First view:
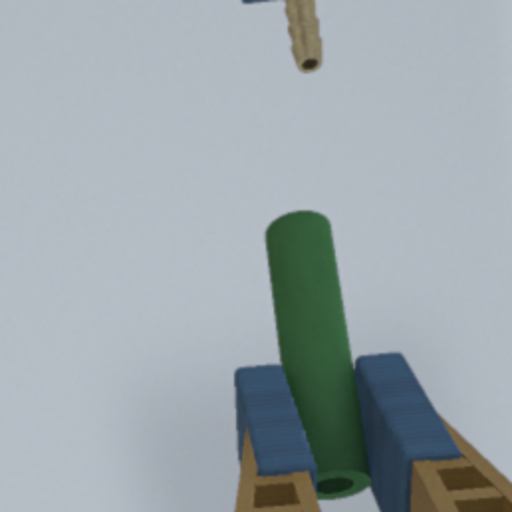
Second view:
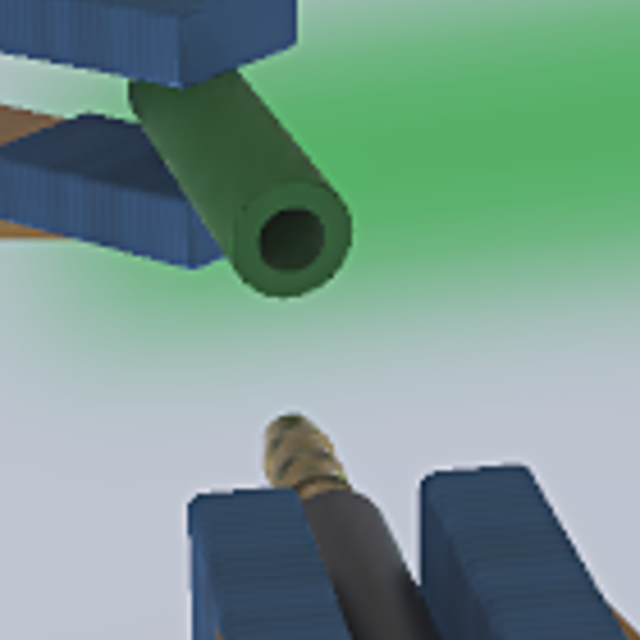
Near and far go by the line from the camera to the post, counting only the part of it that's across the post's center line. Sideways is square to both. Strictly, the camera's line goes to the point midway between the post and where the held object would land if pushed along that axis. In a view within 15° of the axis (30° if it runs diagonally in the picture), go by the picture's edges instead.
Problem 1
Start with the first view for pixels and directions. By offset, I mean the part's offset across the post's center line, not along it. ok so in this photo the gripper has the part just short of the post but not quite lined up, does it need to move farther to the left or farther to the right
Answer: farther to the right
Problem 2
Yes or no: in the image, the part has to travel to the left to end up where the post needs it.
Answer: No
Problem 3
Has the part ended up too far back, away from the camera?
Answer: Yes
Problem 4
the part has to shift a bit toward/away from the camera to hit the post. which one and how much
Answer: toward, 4.1 mm
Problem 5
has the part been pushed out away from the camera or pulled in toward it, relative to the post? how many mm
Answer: pushed out away from the camera, 4.1 mm
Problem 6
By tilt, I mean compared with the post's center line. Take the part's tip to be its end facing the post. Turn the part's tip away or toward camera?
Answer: toward
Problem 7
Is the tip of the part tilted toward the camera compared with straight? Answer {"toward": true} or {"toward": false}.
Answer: {"toward": false}
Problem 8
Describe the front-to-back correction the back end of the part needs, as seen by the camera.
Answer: Leaning away from the camera
